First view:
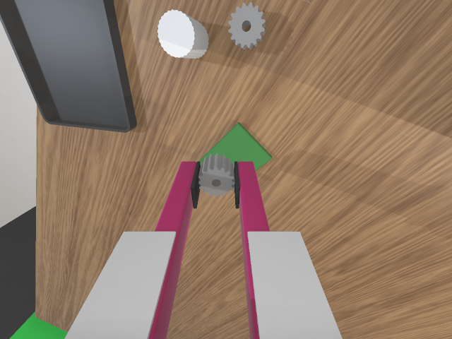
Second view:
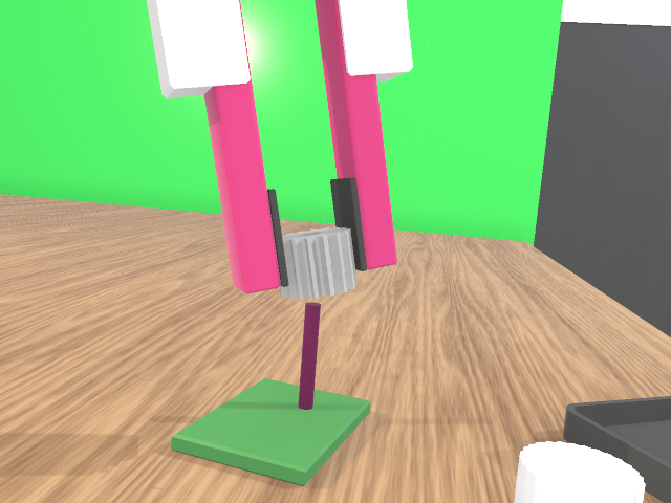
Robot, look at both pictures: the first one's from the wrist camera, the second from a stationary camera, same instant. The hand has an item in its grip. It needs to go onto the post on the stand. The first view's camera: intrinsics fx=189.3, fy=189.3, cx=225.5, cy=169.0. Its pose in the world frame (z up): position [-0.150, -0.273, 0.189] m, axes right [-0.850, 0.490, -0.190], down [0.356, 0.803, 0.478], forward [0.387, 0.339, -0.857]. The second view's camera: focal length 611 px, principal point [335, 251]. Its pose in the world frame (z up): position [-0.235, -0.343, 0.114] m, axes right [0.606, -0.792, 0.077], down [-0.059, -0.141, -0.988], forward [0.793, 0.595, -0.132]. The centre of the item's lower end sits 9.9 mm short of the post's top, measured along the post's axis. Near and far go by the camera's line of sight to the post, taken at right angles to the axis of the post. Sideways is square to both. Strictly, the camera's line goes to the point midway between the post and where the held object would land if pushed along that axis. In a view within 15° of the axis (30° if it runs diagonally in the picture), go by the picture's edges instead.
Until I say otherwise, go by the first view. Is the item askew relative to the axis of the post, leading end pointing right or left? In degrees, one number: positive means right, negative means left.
-12
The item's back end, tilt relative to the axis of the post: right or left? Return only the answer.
Right
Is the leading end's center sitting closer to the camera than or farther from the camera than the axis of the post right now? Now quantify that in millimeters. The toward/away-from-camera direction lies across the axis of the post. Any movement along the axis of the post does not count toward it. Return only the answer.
Closer, 24 mm
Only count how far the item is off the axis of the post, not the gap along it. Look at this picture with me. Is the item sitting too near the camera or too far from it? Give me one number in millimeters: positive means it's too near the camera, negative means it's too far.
+24 mm
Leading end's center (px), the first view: [217, 168]
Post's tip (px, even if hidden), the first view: [211, 186]
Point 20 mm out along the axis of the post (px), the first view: [204, 202]
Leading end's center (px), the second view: [319, 289]
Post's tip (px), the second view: [313, 304]
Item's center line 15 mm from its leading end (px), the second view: [312, 239]
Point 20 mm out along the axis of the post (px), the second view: [317, 245]
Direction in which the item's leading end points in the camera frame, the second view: [0.13, 0.98, 0.14]
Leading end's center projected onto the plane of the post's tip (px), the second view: [316, 322]
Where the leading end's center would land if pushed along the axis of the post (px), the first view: [220, 161]
